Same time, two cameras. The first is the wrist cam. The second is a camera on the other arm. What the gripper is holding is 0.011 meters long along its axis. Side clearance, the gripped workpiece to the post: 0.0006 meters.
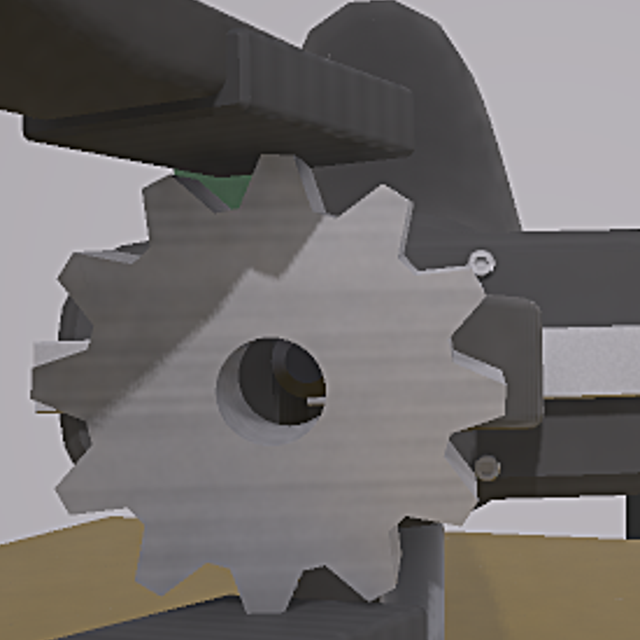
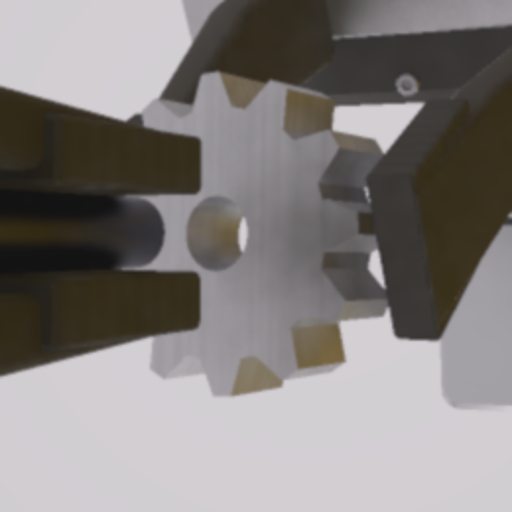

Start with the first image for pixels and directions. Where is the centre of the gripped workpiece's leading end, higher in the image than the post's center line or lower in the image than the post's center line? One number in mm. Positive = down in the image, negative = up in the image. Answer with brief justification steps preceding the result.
Leading end at (288, 376), post at (307, 360)
Gap along the axis ≈ 12.6 mm
Pushed straight on, it lands at (308, 376)
Its miss has a component of 16.1 px down in the image
Scale that way ≈ 10.43 px/mm
Offset = 16.1 / 10.43 = 1.5 mm
So: 1.5
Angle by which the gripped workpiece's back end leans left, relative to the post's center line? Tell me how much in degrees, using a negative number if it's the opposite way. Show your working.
Leading end at (288, 376)
10 mm back along its center line: (272, 390)
If it were straight, that would be at (269, 376)
The difference has a component of 2.5 px right
At about 12.76 px/mm, that's 2.5 / 12.76 = 0.2 mm
Its back end leans asin(0.2 / 10) = 1° that way, so its leading end points left
So: -1
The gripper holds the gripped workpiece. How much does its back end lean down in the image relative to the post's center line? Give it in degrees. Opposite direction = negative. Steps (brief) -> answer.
Leading end at (288, 376)
10 mm back along its center line: (272, 390)
If it were straight, that would be at (269, 376)
The difference has a component of 14.5 px down in the image
At about 12.71 px/mm, that's 14.5 / 12.71 = 1.1 mm
Its back end leans asin(1.1 / 10) = 6° that way, so its leading end points up in the image
So: 6
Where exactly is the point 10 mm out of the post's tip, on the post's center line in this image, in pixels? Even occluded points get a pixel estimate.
(292, 359)
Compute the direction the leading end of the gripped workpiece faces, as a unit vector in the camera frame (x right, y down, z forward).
[-0.06, -0.09, 0.99]
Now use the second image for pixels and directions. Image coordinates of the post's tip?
(142, 232)
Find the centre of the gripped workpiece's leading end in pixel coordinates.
(215, 233)
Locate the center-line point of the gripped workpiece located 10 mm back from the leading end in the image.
(264, 235)
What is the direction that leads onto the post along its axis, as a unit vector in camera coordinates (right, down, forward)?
[-0.41, -0.02, -0.91]
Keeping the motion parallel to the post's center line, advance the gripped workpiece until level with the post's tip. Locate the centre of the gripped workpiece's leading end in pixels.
(155, 233)
